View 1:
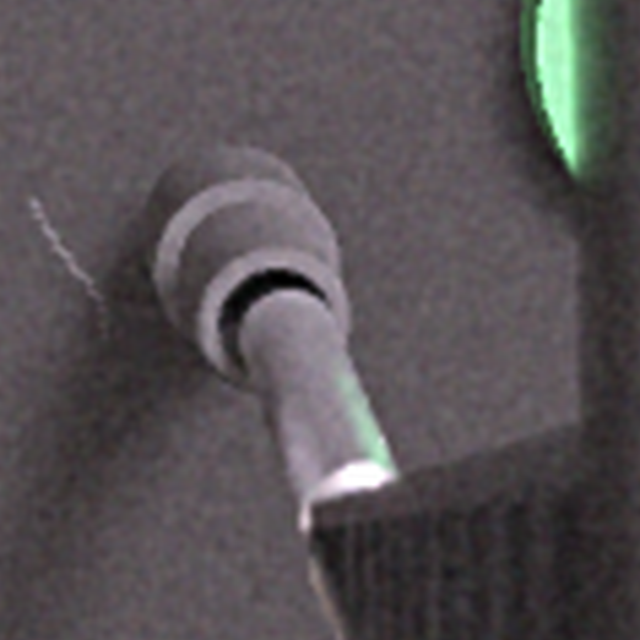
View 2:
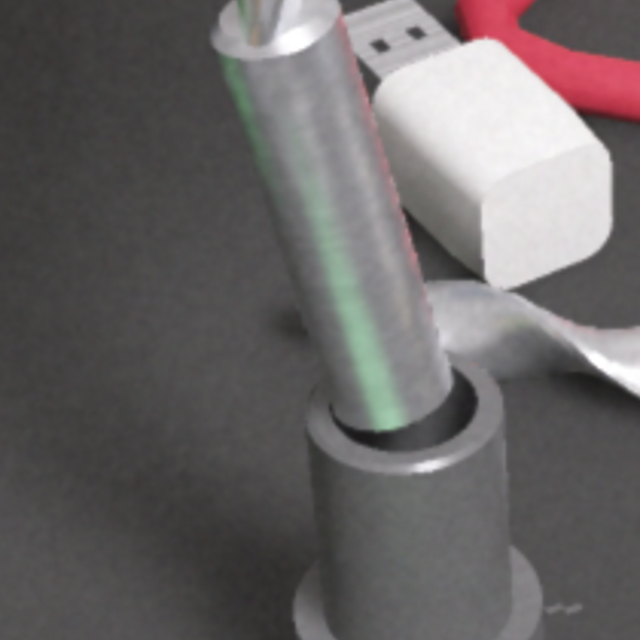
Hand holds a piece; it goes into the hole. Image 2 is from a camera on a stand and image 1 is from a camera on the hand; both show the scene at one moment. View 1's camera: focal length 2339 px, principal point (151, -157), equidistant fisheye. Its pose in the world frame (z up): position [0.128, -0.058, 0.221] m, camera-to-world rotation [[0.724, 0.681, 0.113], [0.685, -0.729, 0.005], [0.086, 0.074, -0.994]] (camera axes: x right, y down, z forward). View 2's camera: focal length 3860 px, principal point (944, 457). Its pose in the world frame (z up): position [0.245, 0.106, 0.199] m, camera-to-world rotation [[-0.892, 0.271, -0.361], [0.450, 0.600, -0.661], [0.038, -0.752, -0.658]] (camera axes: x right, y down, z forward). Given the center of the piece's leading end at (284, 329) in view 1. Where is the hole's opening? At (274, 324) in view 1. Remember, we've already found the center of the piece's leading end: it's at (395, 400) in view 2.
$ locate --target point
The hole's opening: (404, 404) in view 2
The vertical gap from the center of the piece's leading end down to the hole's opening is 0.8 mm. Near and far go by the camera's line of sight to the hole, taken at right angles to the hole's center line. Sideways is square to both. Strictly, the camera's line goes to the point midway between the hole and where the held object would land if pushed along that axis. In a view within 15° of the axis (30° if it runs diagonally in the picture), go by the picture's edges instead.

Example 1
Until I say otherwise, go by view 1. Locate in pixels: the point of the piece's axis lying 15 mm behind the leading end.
(318, 416)
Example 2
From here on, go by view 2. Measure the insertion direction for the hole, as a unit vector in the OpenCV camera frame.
[-0.04, 0.75, 0.66]
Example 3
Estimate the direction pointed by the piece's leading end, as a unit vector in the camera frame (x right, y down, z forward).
[0.16, 0.76, 0.63]
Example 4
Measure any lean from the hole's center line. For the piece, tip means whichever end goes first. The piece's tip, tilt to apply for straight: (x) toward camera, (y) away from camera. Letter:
y
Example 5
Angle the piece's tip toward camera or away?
away
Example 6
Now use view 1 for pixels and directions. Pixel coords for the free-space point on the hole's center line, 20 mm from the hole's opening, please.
(311, 396)
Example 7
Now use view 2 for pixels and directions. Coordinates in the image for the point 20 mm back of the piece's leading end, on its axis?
(316, 151)
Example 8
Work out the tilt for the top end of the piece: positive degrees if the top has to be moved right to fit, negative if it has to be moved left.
+11°
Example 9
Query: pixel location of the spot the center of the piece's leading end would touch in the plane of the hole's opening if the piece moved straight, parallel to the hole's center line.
(396, 409)
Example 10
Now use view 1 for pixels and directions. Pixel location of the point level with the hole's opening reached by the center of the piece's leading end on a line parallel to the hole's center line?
(283, 326)
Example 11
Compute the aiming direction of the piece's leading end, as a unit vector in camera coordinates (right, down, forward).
[-0.12, -0.26, 0.96]
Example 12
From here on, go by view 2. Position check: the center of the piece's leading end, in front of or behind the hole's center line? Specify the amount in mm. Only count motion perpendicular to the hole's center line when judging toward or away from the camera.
0.5 mm in front
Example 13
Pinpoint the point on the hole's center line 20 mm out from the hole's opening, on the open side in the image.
(386, 158)
